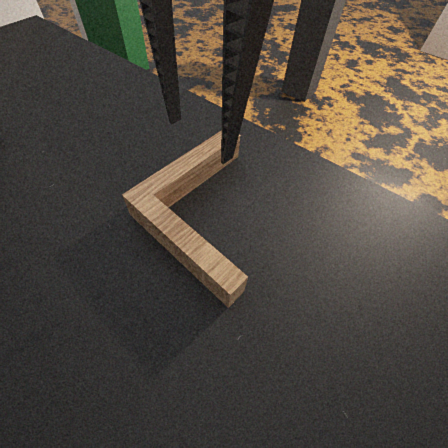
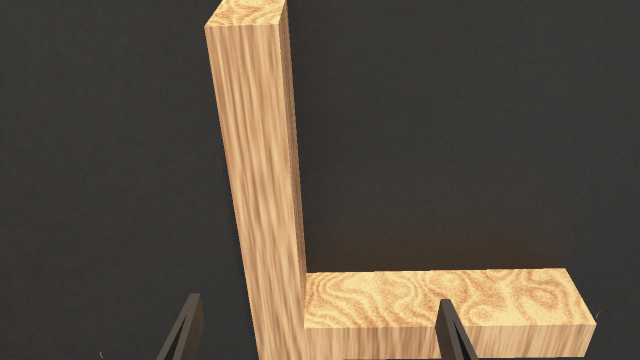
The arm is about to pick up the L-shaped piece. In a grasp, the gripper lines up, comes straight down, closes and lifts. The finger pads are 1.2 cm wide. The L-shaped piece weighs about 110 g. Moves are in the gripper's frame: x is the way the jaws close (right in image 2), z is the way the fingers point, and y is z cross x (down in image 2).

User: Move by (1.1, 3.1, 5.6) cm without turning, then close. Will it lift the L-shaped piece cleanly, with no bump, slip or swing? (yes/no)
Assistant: no

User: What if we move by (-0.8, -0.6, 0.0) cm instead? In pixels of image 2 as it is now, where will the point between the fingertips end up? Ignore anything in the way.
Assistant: (291, 296)

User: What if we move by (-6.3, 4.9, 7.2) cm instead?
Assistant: (184, 262)

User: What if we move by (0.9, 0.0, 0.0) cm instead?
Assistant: (351, 311)

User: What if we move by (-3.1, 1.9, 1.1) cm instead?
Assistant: (226, 323)

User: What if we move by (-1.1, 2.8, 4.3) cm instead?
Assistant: (293, 275)

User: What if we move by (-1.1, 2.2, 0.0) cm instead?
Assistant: (284, 357)
